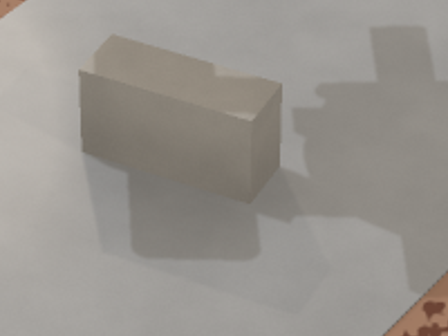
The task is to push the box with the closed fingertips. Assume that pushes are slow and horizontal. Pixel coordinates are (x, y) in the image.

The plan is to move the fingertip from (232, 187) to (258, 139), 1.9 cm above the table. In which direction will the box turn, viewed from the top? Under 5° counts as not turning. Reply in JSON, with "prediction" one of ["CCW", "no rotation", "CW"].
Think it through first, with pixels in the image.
In the image, it goes mostly up.
The center of mass is at (180, 118). Projected to the push's height, it's at (180, 113).
The push's line passes right of the center of mass.
Pushing up, right of the center of mass, turns it counterclockwise.
Answer: {"prediction": "CCW"}
